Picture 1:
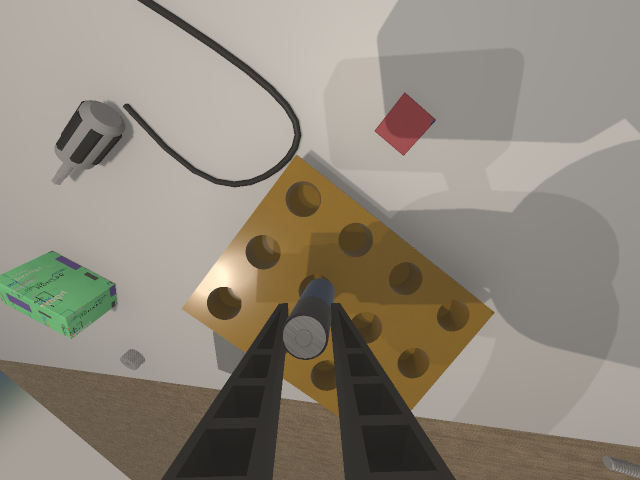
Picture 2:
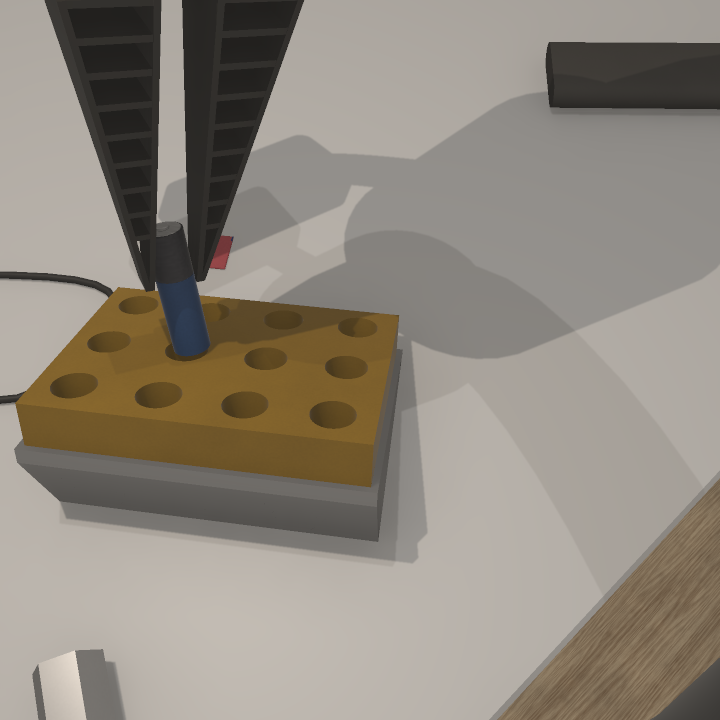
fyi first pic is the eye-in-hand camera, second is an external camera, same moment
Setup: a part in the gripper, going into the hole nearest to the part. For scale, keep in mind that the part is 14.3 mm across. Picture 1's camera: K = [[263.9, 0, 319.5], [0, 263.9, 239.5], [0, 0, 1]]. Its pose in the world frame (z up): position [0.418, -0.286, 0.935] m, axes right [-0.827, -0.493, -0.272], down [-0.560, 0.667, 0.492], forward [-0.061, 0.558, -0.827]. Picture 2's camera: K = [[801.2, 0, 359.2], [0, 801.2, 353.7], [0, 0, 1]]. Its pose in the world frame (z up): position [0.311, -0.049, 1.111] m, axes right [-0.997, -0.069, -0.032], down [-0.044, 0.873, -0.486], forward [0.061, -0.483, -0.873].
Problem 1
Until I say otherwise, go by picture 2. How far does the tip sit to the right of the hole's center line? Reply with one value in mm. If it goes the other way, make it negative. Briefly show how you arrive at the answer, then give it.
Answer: Tip at [192, 346], hole at [186, 350]
Gap along the axis ≈ 1.1 mm
Pushed straight in, it lands at [192, 349]
Its miss has a component of 5.9 px to the right
Scale that way ≈ 2.62 px/mm
Offset = 5.9 / 2.62 = 2.3 mm
Answer: 2.3
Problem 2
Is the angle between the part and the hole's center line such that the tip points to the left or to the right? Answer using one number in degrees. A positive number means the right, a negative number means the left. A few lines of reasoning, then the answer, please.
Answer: Tip at [192, 346]
50 mm back along its center line: [162, 228]
If it were straight, that would be at [182, 226]
The difference has a component of 20.3 px to the left
At about 2.87 px/mm, that's 20.3 / 2.87 = 7.1 mm
Its rear end leans asin(7.1 / 50) = 8° that way, so its tip points to the right
Answer: 8
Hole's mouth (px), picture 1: [315, 291]
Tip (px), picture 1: [320, 292]
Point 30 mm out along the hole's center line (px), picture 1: [317, 315]
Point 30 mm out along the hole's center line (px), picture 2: [180, 280]
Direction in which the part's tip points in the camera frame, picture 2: [0.10, 0.84, 0.54]
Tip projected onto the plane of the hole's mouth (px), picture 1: [320, 291]
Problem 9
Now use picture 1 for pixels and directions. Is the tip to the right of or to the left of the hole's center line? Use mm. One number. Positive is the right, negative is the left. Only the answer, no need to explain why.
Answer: 2.2
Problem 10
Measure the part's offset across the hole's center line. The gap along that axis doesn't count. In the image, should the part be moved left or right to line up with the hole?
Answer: Left
